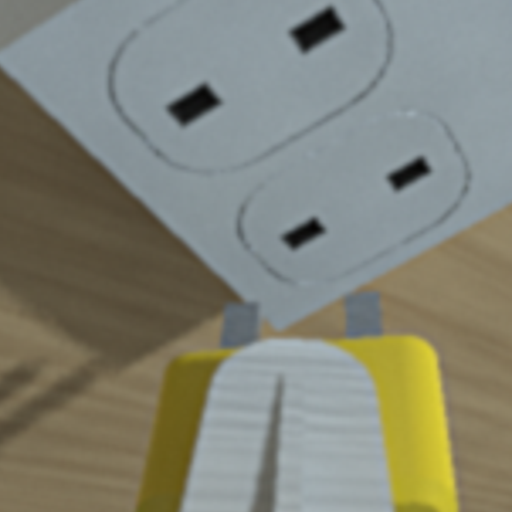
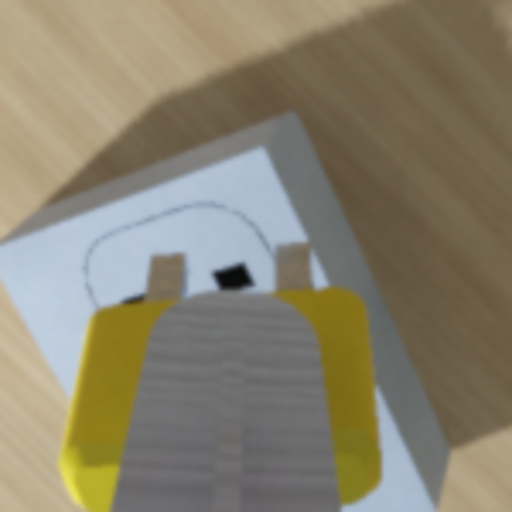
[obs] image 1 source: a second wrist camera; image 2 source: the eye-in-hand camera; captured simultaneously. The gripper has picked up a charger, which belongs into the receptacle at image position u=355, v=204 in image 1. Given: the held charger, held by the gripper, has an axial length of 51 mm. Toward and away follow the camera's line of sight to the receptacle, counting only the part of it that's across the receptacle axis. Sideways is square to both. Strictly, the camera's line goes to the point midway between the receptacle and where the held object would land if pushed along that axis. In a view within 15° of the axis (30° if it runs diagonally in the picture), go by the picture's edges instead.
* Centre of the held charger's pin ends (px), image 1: (303, 304)
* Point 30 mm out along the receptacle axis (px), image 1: (413, 332)
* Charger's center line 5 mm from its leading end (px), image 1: (302, 321)
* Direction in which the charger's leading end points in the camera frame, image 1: [0.03, -0.56, 0.83]
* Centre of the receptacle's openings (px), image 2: (185, 293)
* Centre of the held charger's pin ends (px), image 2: (231, 255)
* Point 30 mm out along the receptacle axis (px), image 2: (122, 375)
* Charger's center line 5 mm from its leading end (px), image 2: (230, 273)
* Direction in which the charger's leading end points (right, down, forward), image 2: [0.03, -0.56, 0.83]
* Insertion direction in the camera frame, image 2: [0.31, -0.36, 0.88]
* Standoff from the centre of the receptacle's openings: 8.4 mm
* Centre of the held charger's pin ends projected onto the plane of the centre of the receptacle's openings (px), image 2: (245, 235)
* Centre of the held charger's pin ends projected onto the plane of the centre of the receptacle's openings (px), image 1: (291, 270)
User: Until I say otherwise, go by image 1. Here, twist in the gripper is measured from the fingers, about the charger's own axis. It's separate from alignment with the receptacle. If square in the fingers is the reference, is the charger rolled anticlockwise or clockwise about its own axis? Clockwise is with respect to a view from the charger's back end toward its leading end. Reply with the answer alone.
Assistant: Anticlockwise
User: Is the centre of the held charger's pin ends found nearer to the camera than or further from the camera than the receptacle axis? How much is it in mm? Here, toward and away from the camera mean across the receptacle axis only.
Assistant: Further, 10.8 mm
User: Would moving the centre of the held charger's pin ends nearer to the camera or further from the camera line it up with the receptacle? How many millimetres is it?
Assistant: Nearer, 10.8 mm
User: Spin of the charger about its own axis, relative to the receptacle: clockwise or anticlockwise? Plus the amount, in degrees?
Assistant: Clockwise, 21 degrees
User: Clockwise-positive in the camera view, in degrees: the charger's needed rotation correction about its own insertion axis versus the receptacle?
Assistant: -21°
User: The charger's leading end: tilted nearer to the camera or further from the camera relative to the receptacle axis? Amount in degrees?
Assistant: Further, 16 degrees
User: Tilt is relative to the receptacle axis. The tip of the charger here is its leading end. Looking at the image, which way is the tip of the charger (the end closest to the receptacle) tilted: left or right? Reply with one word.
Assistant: right
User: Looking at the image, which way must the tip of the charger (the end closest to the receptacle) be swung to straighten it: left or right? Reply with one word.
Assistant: left
